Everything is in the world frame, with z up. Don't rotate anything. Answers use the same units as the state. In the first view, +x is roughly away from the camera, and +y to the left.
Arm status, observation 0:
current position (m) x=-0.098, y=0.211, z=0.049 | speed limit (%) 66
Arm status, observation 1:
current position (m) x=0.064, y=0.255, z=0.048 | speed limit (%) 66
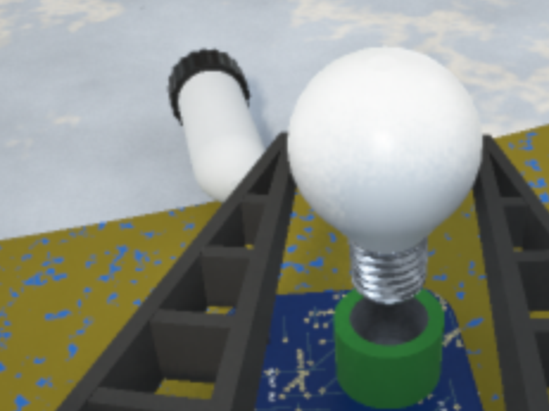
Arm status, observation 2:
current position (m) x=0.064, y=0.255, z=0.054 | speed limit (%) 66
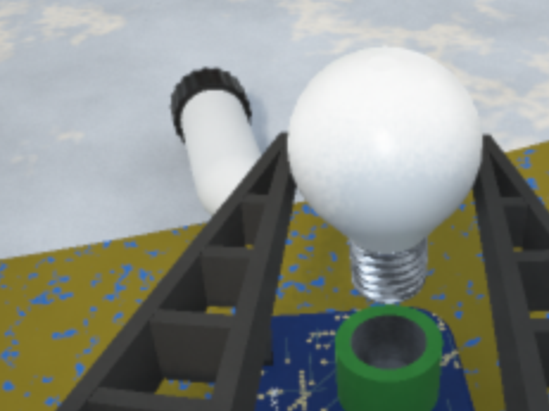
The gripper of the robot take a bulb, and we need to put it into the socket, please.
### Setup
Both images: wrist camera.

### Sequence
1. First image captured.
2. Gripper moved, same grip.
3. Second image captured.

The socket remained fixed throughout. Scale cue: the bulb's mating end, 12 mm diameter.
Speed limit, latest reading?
66%
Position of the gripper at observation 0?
x=-0.098, y=0.211, z=0.049
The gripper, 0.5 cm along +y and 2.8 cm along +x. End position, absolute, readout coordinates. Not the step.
x=0.092, y=0.260, z=0.054
